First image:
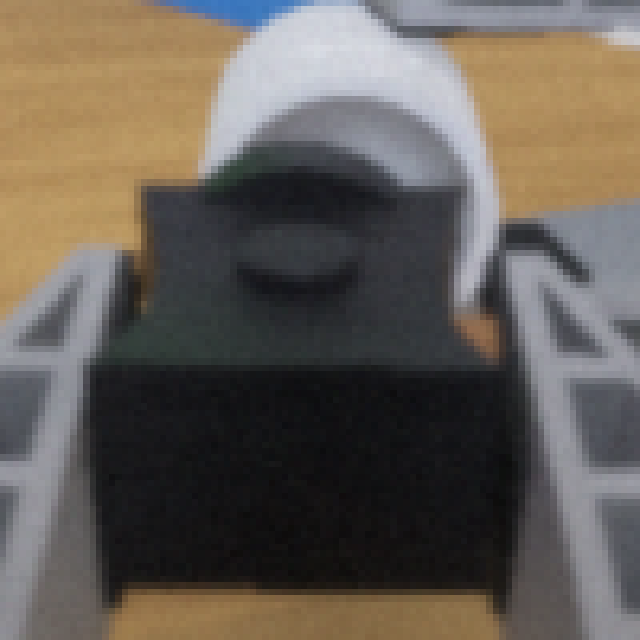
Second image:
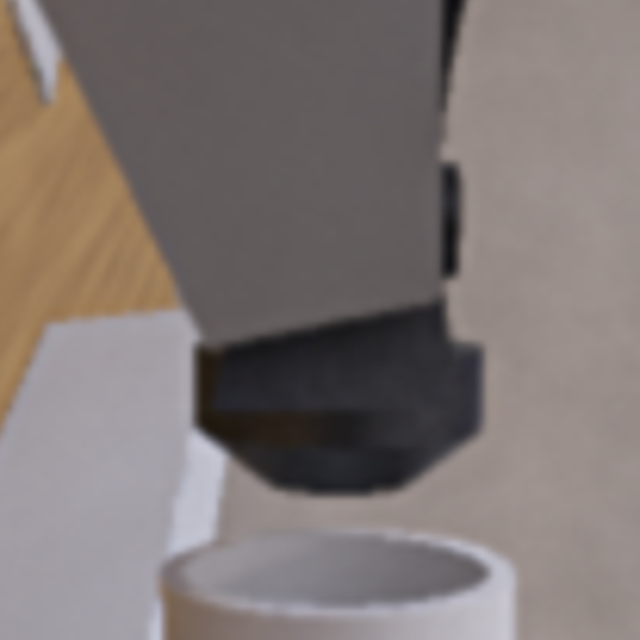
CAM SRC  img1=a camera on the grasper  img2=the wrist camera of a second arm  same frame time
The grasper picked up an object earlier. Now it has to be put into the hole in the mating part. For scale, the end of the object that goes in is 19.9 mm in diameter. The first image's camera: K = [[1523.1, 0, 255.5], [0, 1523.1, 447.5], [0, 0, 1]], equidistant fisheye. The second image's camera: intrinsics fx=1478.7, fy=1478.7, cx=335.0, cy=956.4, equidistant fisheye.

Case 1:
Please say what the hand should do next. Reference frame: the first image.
Shift the object 0.36 cm to the right. Then guide it straight in.
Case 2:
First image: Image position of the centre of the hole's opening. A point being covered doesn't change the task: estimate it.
(346, 220)
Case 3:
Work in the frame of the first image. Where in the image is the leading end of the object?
(300, 244)
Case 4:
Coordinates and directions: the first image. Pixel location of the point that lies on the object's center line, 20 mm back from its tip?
(296, 366)
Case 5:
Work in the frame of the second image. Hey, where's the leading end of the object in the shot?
(337, 482)
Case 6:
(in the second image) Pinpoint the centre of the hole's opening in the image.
(336, 567)
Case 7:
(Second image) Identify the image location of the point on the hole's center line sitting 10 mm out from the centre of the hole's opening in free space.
(337, 423)
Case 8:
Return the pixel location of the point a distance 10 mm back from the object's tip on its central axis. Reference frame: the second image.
(339, 341)
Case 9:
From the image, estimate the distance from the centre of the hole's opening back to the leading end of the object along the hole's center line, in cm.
0.52
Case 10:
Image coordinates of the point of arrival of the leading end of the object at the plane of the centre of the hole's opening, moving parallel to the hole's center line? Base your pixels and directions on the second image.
(337, 554)
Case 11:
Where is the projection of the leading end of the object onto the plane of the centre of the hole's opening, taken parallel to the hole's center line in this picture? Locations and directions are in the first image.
(301, 218)
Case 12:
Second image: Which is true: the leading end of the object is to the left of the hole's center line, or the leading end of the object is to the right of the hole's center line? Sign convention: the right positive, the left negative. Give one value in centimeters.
0.00
